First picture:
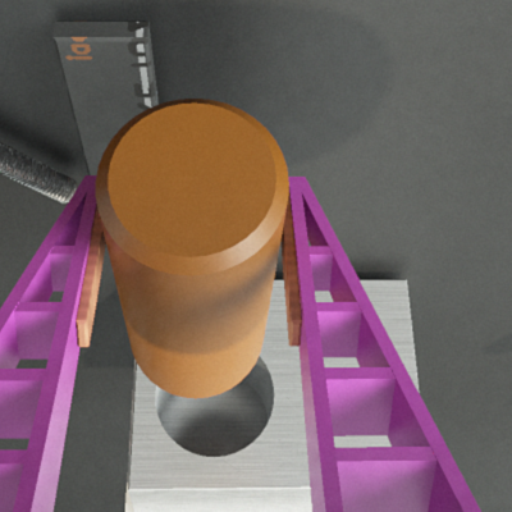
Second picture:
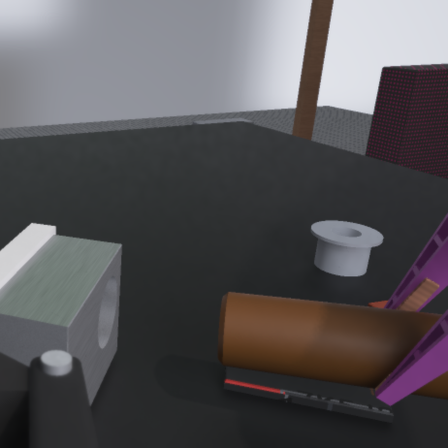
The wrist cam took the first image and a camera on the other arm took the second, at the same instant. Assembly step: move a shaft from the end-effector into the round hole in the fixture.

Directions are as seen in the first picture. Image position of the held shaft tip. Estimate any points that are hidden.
[197, 331]
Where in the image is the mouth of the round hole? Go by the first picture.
[215, 394]
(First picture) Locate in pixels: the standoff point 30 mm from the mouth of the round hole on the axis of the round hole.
[215, 354]
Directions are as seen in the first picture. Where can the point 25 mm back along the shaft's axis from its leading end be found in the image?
[196, 294]
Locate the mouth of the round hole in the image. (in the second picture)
[108, 312]
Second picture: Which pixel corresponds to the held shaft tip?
[220, 327]
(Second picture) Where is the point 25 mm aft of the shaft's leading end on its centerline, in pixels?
[290, 336]
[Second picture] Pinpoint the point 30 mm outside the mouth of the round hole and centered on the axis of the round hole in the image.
[181, 325]
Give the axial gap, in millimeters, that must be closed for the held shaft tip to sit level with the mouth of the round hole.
44.7 mm
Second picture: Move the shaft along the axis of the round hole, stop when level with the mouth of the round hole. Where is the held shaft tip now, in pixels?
[110, 307]
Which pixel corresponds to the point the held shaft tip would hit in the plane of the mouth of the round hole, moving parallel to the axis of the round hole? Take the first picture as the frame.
[199, 393]
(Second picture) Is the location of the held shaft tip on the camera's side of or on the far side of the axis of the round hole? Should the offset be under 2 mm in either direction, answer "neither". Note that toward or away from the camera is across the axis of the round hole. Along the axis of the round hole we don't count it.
far side
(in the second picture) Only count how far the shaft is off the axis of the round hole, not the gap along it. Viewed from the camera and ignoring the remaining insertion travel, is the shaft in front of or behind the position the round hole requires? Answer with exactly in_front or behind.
behind
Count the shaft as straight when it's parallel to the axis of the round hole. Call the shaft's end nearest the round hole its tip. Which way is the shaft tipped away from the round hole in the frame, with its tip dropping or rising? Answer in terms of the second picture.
dropping
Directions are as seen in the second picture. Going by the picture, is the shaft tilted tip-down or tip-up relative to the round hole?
tip-down
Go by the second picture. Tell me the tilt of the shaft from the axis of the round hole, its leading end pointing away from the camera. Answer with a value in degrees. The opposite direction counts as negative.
1.9
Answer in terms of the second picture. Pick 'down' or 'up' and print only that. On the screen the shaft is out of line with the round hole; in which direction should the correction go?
down
